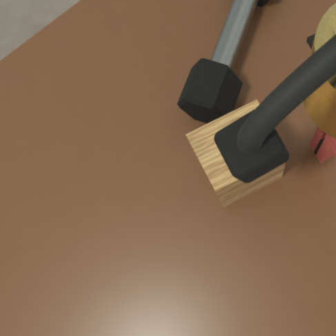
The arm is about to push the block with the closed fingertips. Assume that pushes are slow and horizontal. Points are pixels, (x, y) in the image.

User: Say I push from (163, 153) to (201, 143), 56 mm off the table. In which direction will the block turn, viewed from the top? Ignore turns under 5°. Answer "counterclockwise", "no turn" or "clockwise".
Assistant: clockwise
